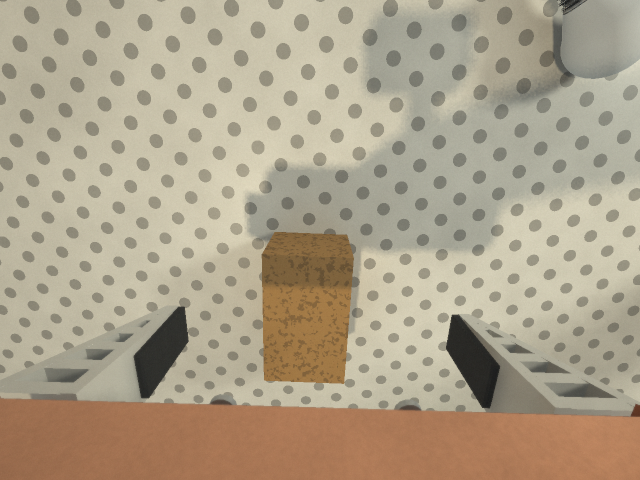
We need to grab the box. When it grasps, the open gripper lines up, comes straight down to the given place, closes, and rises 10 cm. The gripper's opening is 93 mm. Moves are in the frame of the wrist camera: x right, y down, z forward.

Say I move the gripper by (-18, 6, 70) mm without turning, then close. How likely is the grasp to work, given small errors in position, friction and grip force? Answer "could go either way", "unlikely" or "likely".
likely

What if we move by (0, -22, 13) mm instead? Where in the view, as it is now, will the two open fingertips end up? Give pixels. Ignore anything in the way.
(202, 259) and (434, 265)

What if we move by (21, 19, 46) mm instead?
(268, 336) and (450, 341)

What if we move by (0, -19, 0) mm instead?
(187, 269) and (448, 276)
